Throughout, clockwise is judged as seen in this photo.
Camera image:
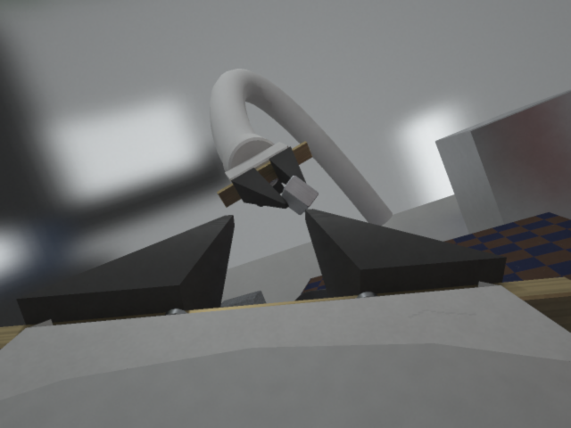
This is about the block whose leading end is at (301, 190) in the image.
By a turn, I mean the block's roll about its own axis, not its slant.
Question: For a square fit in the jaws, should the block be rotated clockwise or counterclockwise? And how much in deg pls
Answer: Clockwise, 22°
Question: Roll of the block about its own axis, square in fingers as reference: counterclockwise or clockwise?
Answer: Counterclockwise
